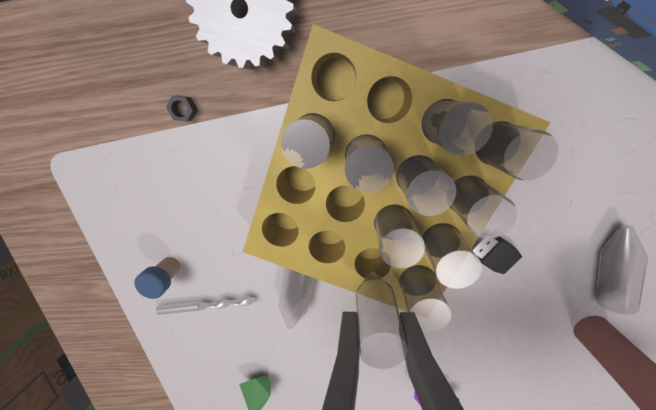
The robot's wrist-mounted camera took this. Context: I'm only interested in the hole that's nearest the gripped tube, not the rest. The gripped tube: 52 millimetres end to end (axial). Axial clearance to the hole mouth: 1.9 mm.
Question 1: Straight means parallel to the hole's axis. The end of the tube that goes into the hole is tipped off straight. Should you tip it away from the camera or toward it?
away

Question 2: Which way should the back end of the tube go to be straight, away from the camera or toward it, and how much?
Toward the camera, 2 degrees.

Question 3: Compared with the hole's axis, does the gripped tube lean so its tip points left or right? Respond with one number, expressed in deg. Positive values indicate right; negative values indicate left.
-1

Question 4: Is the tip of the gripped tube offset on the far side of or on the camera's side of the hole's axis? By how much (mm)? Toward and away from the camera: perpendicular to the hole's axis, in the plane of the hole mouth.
Far side, 6 mm

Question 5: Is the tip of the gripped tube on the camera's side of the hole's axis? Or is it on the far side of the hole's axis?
Far side

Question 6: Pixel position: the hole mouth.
[372, 264]

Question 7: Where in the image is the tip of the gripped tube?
[372, 275]

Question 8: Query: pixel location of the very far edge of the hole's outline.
[374, 279]

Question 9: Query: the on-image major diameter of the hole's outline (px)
37 px

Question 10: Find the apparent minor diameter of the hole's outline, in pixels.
32 px

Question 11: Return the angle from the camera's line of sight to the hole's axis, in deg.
32 degrees

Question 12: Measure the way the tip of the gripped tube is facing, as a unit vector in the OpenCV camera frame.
[0.05, -0.38, 0.93]

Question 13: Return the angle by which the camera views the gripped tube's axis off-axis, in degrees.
35 degrees

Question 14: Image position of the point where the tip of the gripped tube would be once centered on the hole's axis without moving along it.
[373, 266]

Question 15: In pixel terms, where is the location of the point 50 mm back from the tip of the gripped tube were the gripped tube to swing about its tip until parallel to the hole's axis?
[379, 344]
